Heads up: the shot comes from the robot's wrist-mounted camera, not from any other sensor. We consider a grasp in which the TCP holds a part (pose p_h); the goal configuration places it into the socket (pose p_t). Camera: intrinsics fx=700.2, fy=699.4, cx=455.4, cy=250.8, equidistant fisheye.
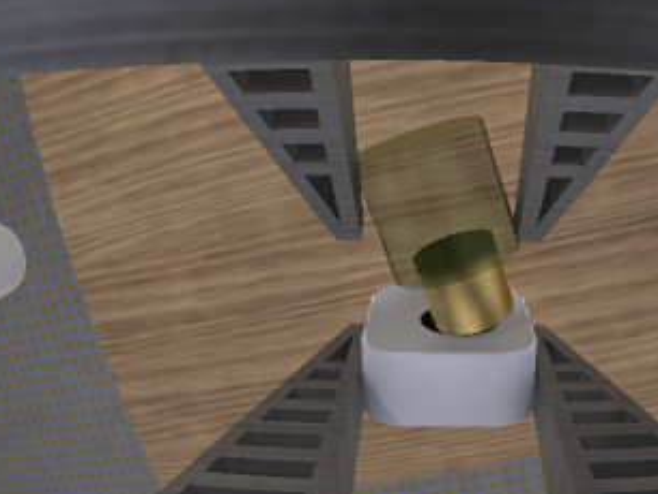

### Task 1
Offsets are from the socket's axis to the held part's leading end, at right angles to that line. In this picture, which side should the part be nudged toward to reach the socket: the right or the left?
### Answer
It should be nudged toward the left.
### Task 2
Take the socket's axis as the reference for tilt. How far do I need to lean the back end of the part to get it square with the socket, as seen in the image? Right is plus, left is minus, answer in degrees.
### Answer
19°
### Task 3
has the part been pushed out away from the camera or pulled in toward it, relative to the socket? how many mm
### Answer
pulled in toward the camera, 7.5 mm
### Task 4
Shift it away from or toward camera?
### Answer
Away
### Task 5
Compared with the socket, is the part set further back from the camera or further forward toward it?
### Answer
Further forward
